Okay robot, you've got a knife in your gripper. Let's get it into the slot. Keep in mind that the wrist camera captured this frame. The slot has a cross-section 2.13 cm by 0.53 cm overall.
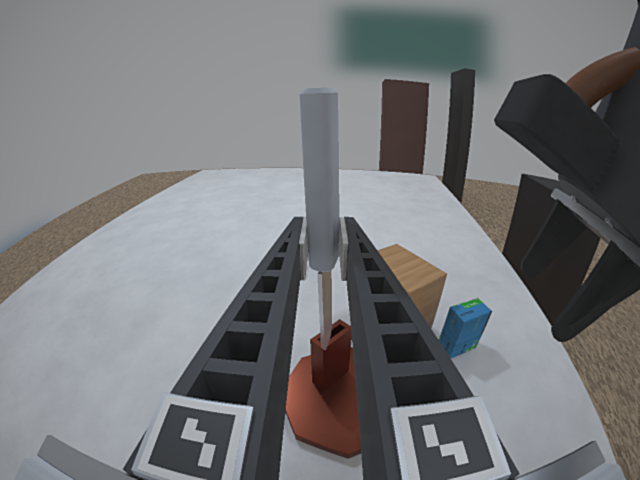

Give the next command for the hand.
Tilt the knife's rear end 3° away from the viewer, pivoting on its tip. Roll it 30° clockwise, as seen from its rear end. Shift the knife 3 mm to the right and 13 mm away from the viewer. Then slide it straight in.
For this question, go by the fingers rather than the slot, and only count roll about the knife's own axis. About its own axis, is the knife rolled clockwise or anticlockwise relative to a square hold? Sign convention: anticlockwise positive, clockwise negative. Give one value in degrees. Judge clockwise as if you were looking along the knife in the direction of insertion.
-15
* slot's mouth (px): [331, 333]
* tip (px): [327, 343]
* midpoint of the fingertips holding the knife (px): [323, 232]
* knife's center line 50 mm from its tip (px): [325, 281]
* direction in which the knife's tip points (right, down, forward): [0.03, 0.86, 0.51]
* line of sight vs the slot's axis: 44°
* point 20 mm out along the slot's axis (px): [332, 310]
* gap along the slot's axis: 4 mm
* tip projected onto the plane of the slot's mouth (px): [326, 347]
